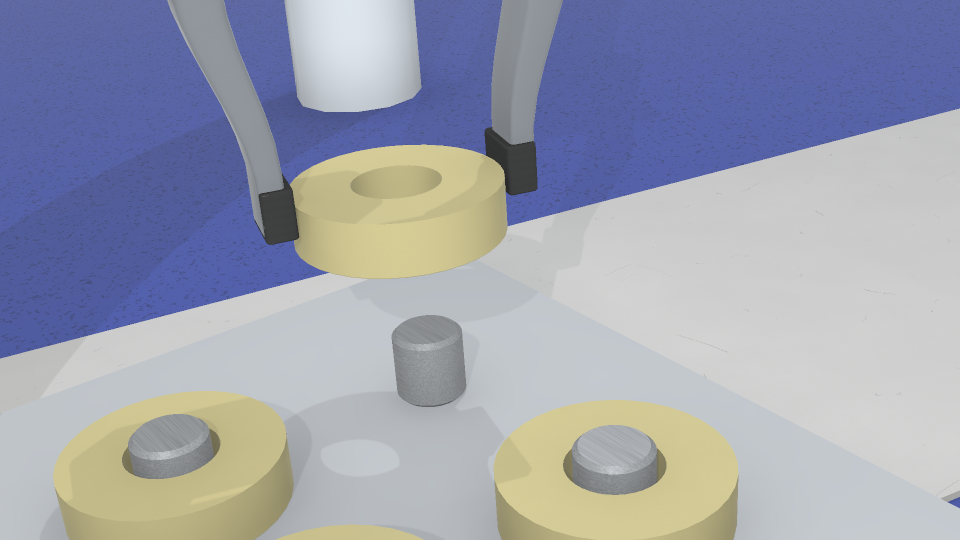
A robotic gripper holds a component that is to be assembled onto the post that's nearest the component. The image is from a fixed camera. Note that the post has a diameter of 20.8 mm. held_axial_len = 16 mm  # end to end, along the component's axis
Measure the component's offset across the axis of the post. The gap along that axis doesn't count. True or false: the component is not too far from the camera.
True
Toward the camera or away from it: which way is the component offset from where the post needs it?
Toward
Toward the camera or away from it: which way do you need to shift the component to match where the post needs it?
Away
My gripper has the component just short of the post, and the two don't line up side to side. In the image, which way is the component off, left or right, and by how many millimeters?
Left, 4.5 mm
